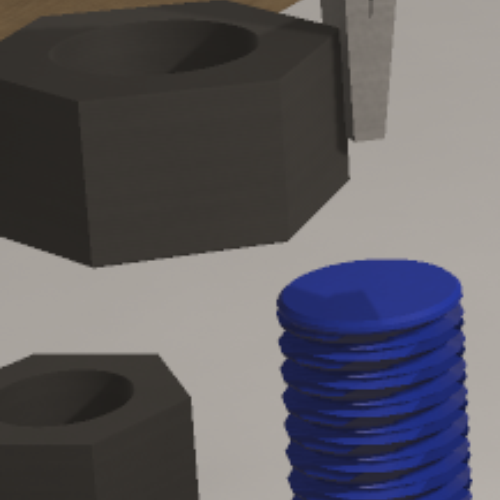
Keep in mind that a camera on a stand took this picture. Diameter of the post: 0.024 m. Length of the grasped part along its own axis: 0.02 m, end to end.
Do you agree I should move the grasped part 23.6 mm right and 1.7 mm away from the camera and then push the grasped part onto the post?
Yes. It's already straight, so go ahead.
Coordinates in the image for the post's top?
(369, 289)
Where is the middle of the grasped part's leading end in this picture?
(167, 204)
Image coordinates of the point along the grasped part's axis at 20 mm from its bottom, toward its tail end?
(155, 50)
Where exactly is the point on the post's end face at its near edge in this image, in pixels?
(374, 320)
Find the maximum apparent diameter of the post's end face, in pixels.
175 px
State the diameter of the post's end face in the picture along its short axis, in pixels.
61 px
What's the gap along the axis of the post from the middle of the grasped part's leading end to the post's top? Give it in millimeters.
14.3 mm
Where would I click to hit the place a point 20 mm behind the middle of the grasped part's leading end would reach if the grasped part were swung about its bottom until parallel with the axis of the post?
(155, 49)
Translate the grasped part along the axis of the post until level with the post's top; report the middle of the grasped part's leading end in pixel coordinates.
(176, 311)
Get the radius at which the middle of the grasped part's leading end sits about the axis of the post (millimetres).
23.6 mm
